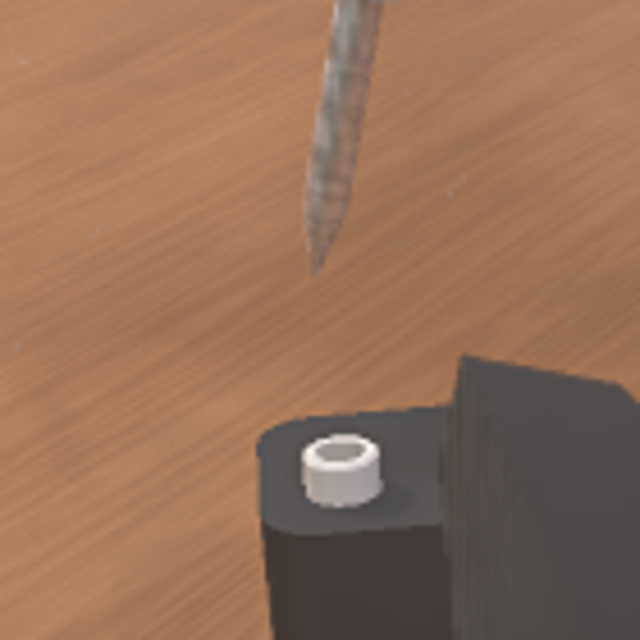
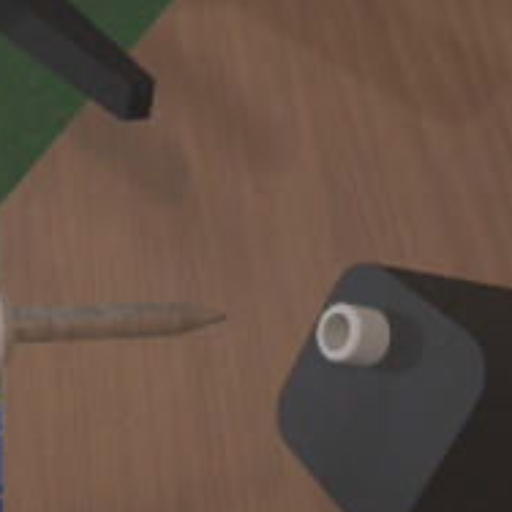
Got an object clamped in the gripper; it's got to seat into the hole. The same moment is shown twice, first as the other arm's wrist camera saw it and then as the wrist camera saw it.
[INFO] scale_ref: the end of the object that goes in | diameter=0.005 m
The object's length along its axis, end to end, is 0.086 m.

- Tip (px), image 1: (313, 275)
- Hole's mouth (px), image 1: (340, 450)
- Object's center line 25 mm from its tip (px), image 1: (352, 45)
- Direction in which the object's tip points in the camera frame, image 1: [-0.16, 0.87, 0.46]
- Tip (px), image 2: (226, 316)
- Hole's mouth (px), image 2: (336, 331)
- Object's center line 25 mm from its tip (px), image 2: (46, 324)
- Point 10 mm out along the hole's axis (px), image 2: (270, 320)
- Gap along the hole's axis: 19.3 mm
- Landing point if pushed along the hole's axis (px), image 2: (356, 339)
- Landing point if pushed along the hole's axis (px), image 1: (327, 436)

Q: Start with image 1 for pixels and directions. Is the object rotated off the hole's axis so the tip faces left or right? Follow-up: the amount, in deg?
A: Left, 14°

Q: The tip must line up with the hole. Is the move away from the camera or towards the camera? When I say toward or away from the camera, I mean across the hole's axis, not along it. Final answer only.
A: Towards

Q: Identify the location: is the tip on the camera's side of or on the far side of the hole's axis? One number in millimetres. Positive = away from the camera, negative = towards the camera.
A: +4.1

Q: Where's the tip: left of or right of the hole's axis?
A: Left

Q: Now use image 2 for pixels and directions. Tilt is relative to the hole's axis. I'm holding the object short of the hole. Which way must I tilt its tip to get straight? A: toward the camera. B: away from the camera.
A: B

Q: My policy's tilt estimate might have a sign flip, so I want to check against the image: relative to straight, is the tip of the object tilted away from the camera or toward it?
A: The tip is tilted toward the camera.
